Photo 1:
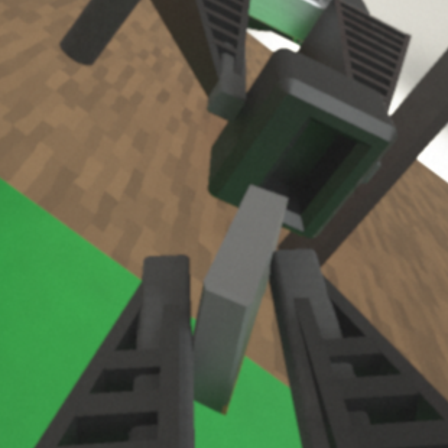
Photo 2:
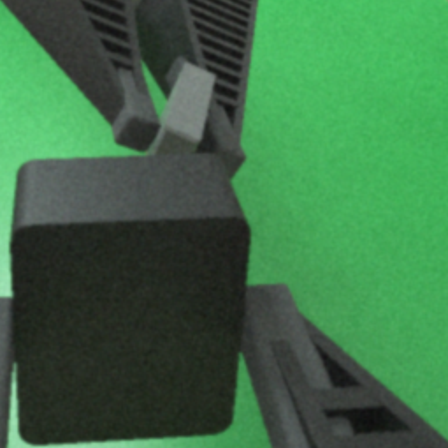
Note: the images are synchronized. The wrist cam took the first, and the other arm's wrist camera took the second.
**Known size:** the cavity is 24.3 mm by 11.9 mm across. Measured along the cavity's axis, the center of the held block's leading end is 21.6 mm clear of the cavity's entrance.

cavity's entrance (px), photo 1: (306, 176)
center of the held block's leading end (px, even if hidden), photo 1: (259, 235)
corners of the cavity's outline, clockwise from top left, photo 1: (312, 126), (359, 149), (301, 222), (256, 202)
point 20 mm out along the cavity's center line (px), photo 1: (318, 252)
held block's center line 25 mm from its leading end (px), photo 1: (215, 347)
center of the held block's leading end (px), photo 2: (163, 172)
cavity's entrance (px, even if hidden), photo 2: (105, 255)
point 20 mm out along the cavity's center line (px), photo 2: (97, 177)
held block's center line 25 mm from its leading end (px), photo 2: (183, 103)
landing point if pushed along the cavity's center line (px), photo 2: (185, 255)
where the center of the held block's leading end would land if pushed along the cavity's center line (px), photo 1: (256, 155)

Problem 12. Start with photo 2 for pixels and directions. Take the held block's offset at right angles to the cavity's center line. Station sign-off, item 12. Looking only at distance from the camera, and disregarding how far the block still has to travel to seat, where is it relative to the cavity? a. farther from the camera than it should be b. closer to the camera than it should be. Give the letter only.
a

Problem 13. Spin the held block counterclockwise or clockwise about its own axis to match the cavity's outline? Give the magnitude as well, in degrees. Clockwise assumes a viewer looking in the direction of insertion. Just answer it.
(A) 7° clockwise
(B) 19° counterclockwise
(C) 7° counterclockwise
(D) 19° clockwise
D

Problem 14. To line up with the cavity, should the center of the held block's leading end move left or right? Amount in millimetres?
left, 12 mm

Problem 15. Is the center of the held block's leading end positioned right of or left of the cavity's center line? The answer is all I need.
right

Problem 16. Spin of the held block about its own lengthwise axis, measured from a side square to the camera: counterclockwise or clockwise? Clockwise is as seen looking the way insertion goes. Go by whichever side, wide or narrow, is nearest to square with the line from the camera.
counterclockwise

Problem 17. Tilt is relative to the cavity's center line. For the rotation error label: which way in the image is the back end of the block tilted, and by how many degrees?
Right, 20°

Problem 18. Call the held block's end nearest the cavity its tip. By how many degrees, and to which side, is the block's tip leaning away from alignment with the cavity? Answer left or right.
20 degrees, left

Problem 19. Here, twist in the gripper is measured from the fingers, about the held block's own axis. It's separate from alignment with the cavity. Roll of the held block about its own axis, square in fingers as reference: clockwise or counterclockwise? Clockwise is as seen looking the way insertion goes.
clockwise

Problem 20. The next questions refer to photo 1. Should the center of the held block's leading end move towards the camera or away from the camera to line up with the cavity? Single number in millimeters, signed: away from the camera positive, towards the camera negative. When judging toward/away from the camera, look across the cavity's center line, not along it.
7

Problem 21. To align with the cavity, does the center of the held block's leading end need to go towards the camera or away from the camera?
away

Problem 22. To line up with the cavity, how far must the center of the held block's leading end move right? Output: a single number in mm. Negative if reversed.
11

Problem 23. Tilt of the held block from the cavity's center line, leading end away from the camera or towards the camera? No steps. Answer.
away

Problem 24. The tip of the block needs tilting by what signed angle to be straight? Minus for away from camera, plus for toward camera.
+14°
